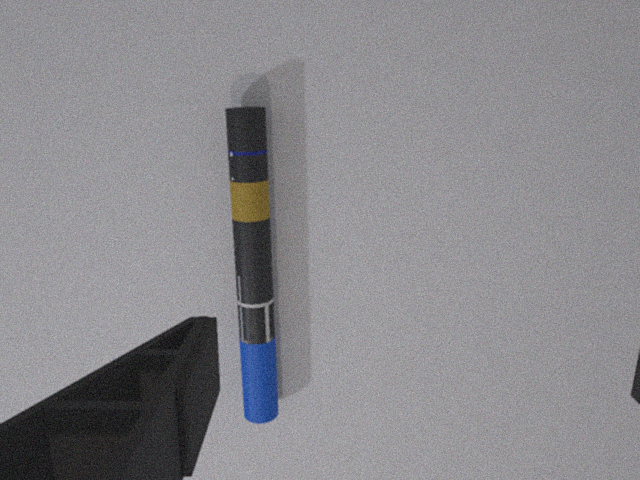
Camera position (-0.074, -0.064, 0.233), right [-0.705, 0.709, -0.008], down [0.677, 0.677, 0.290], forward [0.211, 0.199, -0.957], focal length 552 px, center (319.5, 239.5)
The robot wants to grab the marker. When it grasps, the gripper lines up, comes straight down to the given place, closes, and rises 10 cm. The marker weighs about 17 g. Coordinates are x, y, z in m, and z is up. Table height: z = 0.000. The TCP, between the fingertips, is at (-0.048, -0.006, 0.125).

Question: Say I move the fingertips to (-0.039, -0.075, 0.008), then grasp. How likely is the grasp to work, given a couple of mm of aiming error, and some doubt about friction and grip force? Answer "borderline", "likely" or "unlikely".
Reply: borderline

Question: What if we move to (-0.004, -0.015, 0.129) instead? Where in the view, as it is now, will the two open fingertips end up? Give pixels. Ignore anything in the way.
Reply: (56, 461) and (460, 466)
